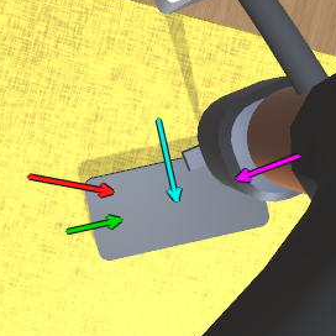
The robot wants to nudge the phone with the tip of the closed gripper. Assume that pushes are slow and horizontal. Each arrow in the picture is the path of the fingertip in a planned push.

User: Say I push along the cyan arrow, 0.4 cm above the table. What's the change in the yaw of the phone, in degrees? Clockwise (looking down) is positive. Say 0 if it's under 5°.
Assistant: 0
